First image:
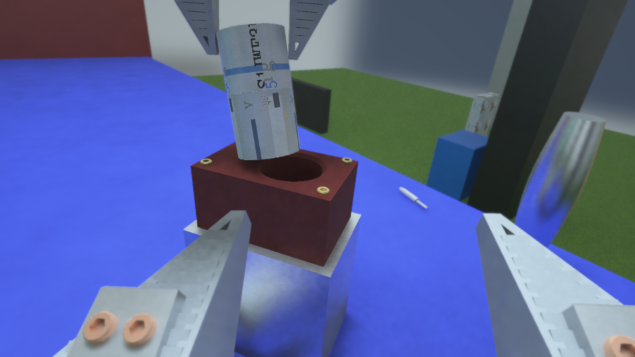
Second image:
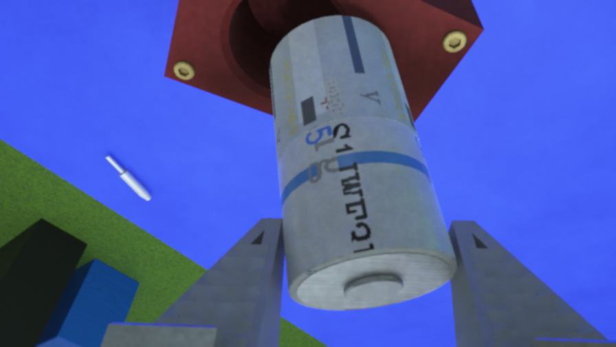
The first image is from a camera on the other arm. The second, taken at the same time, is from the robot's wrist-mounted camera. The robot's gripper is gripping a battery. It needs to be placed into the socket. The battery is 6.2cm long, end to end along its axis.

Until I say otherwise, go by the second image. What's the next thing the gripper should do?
Tilt the battery's back end 11° left and 10° to the near side, pivoting on its tip. Shift the battery 1.24 cm left and 0.08 cm to the near side. Then guide it straight in.
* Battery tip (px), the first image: (269, 153)
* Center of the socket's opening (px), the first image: (292, 165)
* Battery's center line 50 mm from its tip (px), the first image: (254, 54)
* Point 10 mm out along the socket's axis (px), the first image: (292, 148)
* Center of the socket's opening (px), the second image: (287, 46)
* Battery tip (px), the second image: (330, 66)
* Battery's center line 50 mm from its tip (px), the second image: (362, 233)
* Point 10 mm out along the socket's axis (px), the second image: (283, 66)
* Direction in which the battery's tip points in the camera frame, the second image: [-0.11, -0.83, 0.55]
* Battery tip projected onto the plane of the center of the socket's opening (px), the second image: (331, 55)
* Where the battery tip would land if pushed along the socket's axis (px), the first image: (269, 162)
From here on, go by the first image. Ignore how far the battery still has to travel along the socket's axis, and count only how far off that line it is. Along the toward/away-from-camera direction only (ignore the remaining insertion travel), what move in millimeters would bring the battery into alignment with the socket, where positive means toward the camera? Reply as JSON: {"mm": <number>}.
{"mm": 3.1}
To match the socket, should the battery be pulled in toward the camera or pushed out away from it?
Pulled in
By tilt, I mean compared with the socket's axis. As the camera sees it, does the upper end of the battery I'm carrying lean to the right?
No
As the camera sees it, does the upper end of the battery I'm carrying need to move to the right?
Yes
